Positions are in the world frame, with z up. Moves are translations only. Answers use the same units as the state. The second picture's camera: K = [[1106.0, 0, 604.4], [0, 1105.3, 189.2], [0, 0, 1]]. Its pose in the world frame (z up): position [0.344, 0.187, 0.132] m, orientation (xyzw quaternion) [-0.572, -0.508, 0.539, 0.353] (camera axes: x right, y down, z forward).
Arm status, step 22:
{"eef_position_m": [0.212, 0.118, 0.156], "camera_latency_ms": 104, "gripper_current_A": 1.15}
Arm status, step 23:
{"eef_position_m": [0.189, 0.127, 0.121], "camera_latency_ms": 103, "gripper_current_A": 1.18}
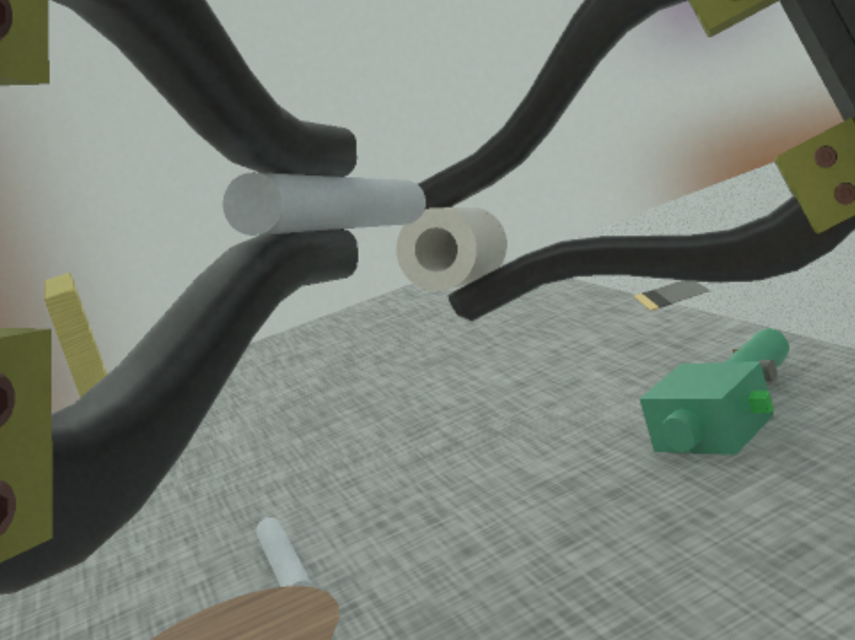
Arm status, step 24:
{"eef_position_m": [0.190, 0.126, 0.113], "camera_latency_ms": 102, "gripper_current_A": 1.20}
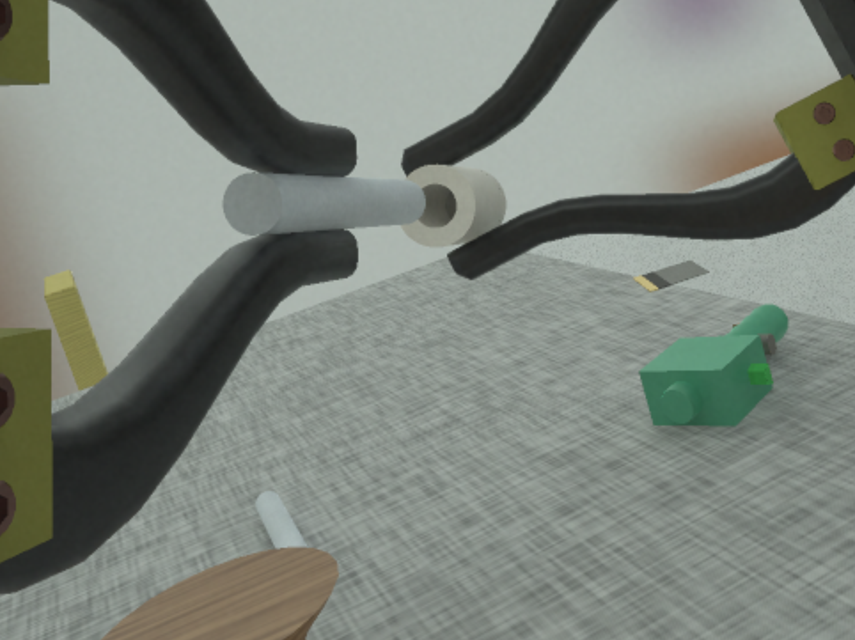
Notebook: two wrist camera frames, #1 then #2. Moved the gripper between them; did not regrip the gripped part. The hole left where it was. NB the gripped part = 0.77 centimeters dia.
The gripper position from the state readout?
[0.190, 0.126, 0.113]
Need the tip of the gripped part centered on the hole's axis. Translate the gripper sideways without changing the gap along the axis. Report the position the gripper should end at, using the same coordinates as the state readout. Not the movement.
[0.190, 0.124, 0.113]
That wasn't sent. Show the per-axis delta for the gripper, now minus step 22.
[-0.022, 0.008, -0.043]
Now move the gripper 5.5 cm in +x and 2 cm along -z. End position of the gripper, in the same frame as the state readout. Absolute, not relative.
[0.245, 0.126, 0.093]
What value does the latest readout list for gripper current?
1.20 A
